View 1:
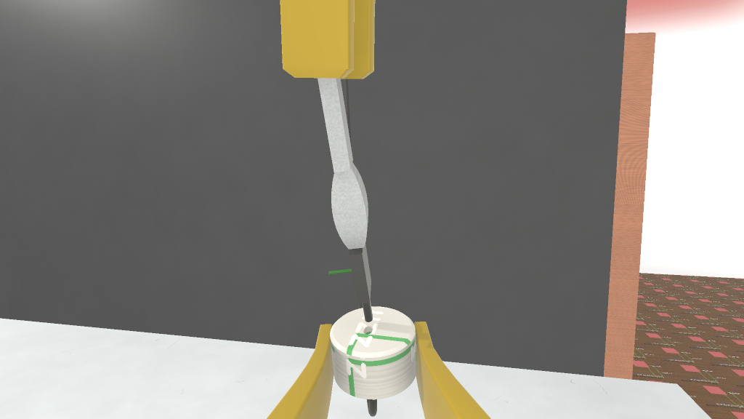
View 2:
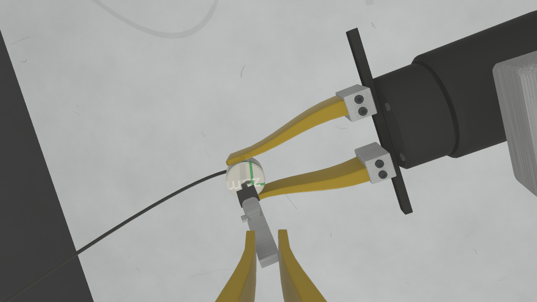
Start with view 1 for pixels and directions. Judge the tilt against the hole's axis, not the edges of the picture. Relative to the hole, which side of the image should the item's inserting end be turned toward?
Left

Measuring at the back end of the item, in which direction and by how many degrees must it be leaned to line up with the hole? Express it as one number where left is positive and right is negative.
-4.4°

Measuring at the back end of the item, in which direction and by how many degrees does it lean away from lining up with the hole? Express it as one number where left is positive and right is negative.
+4.4°

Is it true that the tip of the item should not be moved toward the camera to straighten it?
No

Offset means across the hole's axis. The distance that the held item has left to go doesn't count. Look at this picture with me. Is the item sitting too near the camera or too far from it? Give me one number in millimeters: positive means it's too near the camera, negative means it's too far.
-3.1 mm
